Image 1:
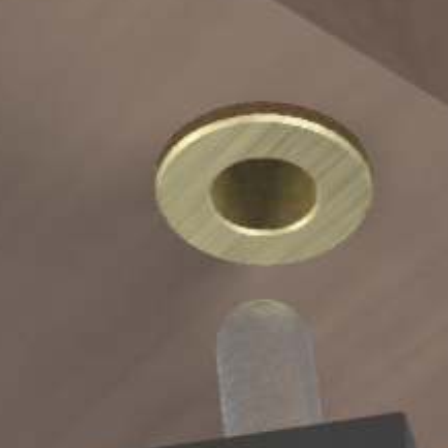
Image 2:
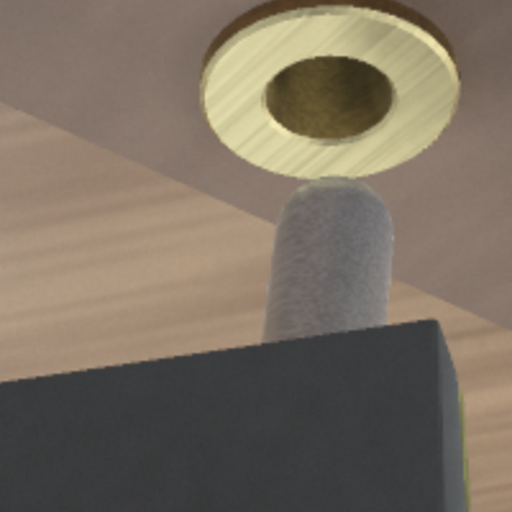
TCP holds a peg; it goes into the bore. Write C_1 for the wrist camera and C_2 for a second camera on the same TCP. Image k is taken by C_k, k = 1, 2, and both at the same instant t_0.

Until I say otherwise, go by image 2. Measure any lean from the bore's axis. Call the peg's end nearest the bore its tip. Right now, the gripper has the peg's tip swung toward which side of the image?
Right

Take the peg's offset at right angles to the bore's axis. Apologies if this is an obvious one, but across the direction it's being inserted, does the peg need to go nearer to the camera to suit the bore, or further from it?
further

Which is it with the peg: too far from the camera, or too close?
Too close to the camera, 3 mm.

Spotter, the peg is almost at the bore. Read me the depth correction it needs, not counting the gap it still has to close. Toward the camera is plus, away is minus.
-3 mm
